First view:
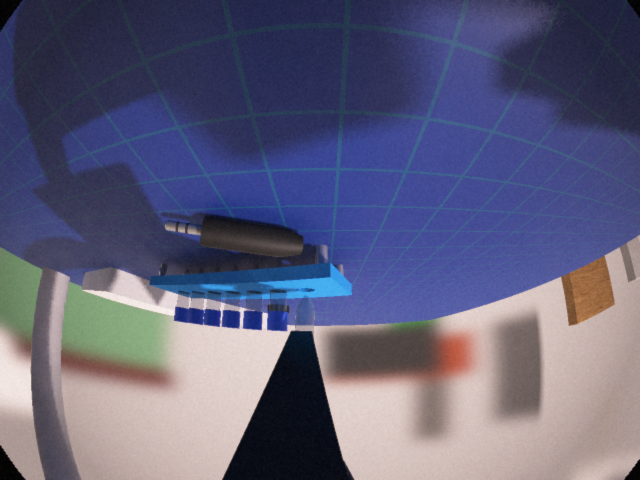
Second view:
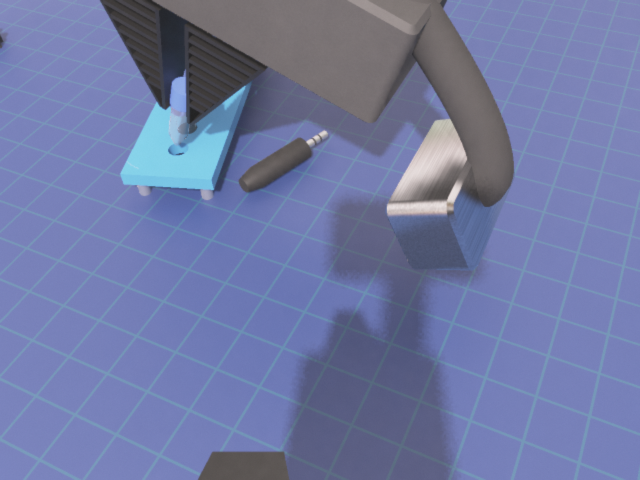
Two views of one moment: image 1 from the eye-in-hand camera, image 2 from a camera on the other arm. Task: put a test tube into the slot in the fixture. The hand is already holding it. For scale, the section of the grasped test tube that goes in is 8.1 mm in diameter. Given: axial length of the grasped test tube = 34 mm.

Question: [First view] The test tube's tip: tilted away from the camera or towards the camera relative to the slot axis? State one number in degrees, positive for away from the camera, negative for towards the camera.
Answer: 20
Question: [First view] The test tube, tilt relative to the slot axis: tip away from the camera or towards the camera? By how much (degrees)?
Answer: Away, 20°
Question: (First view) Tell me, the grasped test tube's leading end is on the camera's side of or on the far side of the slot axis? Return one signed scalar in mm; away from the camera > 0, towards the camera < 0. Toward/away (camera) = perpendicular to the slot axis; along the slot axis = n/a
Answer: -0.2
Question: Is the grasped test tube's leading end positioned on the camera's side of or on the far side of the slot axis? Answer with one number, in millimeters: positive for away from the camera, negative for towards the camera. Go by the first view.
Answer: -0.2
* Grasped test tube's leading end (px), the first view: (306, 296)
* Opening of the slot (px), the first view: (305, 290)
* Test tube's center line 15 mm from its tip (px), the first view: (304, 326)
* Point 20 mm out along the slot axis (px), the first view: (304, 333)
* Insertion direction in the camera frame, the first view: [0.00, -0.91, 0.41]
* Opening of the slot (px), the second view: (178, 149)
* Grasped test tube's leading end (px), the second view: (176, 143)
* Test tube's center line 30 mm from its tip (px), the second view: (183, 93)
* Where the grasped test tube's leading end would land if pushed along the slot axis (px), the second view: (178, 149)
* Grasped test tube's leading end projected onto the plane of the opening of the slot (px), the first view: (306, 290)
